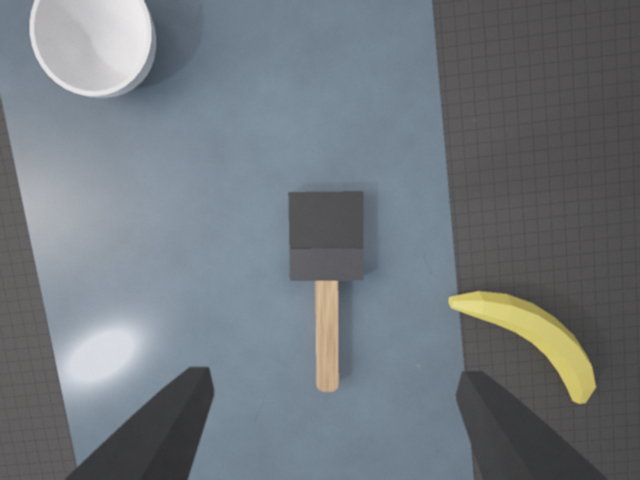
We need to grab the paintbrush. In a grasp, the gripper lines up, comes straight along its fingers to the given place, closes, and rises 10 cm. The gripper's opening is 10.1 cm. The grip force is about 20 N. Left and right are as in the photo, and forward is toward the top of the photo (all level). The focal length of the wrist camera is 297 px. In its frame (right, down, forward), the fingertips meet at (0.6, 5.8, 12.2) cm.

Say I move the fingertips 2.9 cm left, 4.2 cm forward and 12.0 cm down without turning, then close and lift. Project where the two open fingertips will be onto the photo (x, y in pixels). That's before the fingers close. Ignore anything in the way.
(233, 246) and (358, 247)

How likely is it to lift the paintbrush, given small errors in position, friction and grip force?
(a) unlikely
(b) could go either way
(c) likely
a
